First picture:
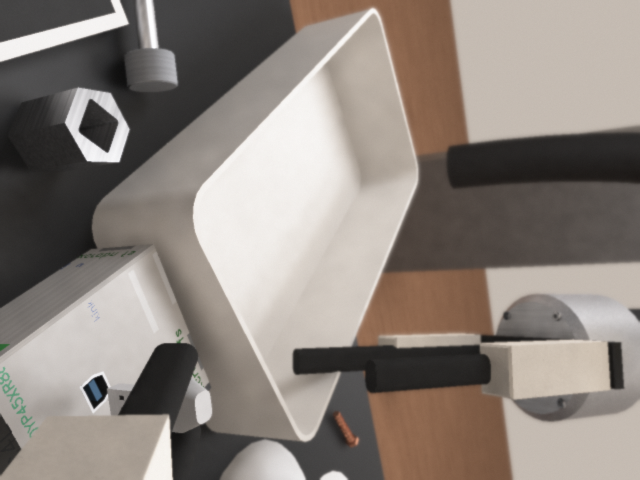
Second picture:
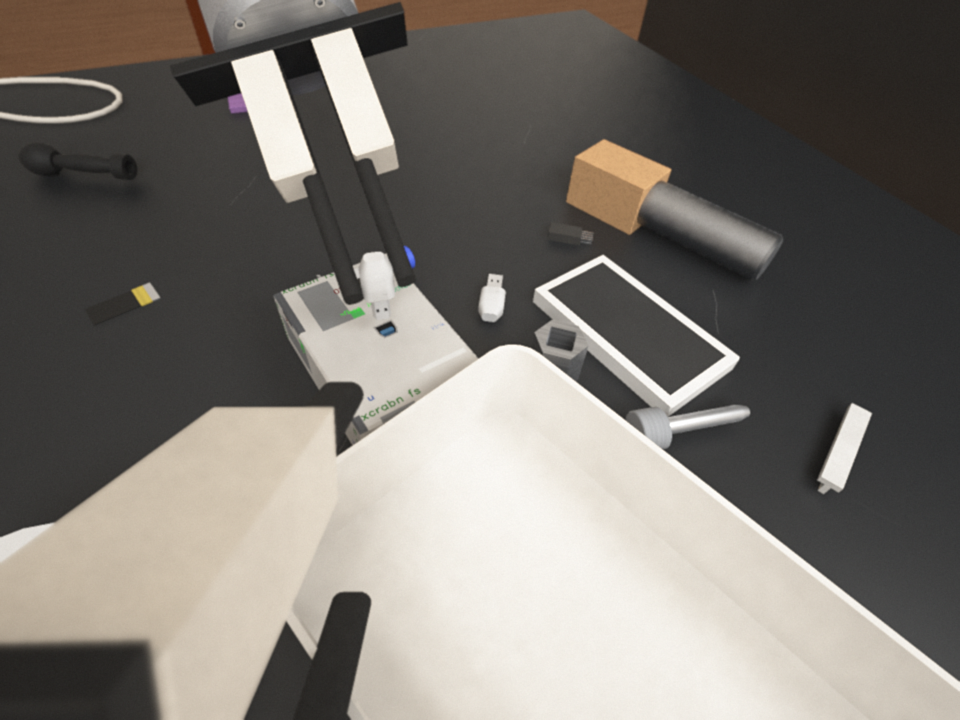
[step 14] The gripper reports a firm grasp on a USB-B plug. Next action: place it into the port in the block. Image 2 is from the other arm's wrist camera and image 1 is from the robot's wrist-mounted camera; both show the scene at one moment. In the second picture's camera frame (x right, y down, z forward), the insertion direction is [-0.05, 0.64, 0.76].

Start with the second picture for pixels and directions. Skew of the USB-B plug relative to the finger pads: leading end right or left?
Left
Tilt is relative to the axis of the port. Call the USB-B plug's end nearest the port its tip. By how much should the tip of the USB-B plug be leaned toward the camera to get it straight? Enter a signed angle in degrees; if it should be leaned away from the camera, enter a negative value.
-2°
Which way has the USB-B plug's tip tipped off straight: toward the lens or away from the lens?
Toward the lens, by 2°.
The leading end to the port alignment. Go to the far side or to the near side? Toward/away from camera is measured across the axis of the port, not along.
Near side
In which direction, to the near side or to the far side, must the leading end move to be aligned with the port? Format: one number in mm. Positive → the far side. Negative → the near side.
-0.9
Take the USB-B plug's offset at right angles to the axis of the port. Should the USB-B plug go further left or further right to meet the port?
right
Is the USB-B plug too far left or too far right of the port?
left
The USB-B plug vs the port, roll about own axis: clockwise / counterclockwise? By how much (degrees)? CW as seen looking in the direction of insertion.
19° clockwise
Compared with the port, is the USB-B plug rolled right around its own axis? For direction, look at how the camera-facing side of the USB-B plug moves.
No
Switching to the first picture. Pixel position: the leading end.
(118, 397)
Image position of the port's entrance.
(97, 390)
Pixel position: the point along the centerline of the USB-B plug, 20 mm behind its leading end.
(170, 403)
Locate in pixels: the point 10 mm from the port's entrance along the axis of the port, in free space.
(121, 392)
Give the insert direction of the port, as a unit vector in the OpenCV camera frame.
[-0.89, 0.06, 0.45]
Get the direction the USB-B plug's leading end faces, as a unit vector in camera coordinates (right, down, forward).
[-0.88, 0.05, 0.48]
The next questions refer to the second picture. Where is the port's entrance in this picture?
(386, 329)
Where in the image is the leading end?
(381, 314)
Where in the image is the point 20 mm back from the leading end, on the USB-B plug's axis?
(376, 279)
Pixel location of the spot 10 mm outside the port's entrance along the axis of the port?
(385, 314)
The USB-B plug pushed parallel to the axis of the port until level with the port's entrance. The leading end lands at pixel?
(383, 328)
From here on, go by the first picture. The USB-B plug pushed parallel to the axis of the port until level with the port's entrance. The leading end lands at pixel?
(95, 395)
